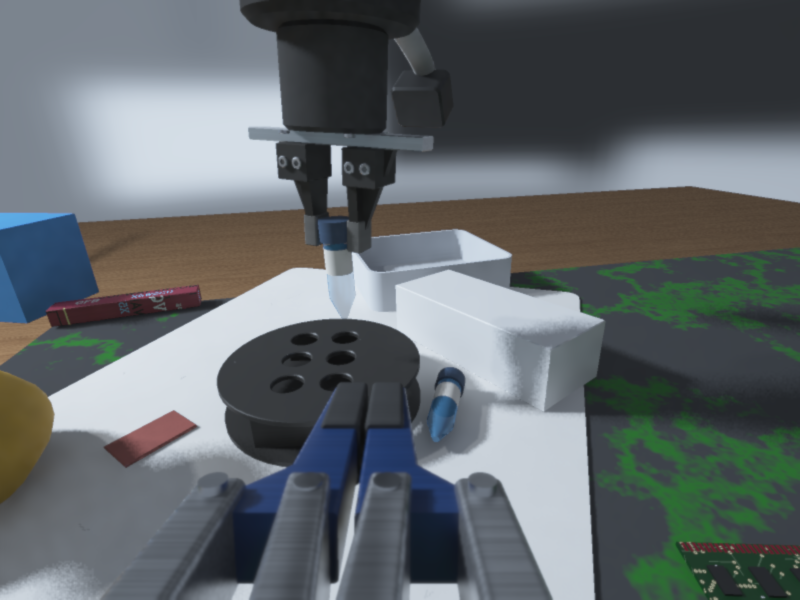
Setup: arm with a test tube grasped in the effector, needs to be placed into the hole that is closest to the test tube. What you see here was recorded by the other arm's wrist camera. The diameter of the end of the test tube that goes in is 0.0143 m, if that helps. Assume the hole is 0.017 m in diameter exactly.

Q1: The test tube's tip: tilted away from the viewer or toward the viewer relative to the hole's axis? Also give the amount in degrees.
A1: 1 deg away
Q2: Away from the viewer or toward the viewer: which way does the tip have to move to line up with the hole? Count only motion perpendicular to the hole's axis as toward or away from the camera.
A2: away
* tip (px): (344, 317)
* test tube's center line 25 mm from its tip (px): (340, 275)
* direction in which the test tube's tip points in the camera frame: [0.04, 0.92, 0.39]
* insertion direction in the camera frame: [0.03, 0.93, 0.38]
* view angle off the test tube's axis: 65 deg
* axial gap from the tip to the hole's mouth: 27 mm
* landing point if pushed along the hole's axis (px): (348, 359)
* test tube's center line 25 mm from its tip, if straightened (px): (340, 274)
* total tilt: 1 deg
